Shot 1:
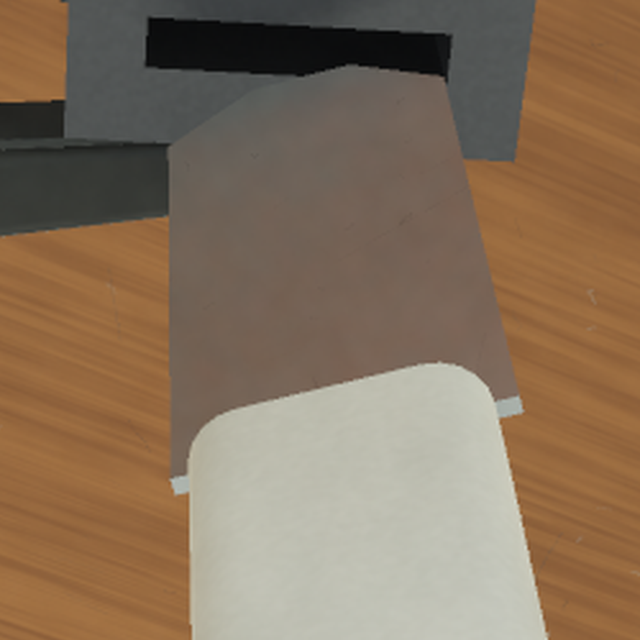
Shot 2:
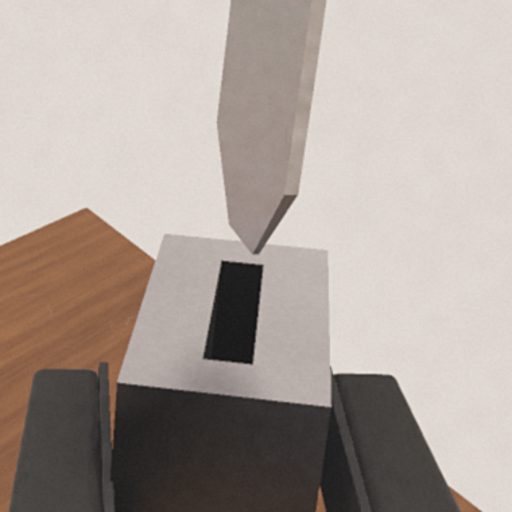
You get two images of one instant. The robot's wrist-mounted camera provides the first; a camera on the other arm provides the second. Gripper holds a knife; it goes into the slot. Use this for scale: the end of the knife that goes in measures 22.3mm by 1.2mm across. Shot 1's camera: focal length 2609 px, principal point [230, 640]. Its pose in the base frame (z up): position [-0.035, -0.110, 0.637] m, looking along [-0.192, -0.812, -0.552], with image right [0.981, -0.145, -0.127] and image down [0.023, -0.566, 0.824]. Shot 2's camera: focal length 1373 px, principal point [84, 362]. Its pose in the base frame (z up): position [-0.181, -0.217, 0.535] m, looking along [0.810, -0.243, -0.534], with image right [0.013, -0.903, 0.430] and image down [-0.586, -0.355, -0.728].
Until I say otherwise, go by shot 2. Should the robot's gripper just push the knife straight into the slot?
No. Twist the knife 18 deg clockwise, as seen from its rear end. Then slide it straight in.
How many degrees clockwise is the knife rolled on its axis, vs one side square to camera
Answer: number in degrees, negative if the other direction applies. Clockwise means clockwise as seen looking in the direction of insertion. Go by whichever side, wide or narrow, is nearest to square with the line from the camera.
-18
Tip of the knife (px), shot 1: [302, 80]
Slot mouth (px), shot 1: [298, 51]
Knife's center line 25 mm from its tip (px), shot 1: [317, 209]
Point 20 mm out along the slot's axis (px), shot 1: [310, 141]
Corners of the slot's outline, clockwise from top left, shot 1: [147, 17], [452, 34], [446, 84], [144, 67]
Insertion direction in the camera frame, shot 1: [-0.02, -0.54, 0.84]
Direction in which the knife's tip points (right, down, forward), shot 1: [-0.02, -0.56, 0.83]
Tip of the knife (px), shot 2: [243, 239]
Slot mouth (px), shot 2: [235, 307]
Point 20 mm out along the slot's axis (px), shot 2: [258, 99]
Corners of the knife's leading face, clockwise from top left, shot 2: [228, 224], [234, 224], [258, 254], [252, 254]
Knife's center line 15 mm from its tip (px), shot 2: [264, 78]
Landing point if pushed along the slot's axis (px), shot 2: [235, 307]
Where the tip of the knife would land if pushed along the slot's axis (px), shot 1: [298, 51]
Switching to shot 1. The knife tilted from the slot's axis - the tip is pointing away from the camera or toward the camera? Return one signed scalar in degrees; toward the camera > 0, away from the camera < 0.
1
